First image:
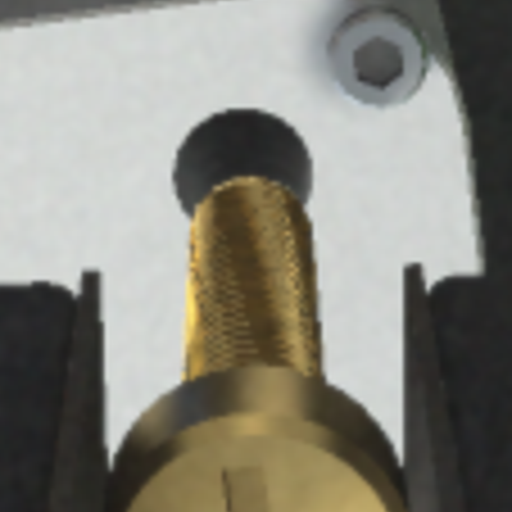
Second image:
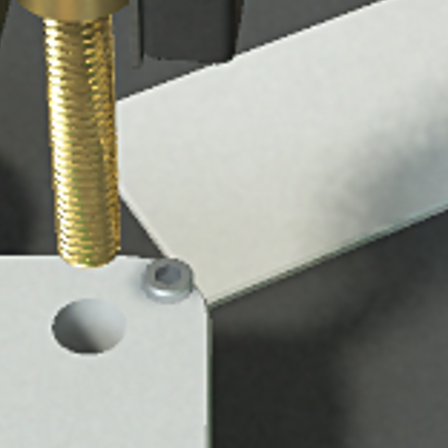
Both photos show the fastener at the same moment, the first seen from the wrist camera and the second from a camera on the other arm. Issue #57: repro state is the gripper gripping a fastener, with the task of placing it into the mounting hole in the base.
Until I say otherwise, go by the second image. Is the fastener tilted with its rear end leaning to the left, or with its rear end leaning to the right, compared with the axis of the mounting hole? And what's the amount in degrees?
0 degrees
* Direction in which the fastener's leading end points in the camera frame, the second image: [-0.02, 0.68, 0.73]
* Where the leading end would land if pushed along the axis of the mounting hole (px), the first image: (249, 169)
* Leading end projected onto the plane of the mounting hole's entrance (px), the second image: (93, 324)
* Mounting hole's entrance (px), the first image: (243, 176)

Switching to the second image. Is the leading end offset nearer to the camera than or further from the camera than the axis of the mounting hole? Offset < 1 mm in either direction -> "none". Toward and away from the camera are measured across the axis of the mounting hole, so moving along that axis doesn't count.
none
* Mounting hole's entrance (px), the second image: (89, 326)
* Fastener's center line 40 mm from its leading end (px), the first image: (255, 473)

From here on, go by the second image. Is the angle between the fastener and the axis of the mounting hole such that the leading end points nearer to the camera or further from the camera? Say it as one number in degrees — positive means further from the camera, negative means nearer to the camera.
0
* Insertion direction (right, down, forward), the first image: [0.00, -0.37, 0.93]
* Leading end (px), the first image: (251, 235)
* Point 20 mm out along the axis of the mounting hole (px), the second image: (83, 218)
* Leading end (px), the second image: (89, 247)
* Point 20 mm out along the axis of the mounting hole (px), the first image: (244, 270)
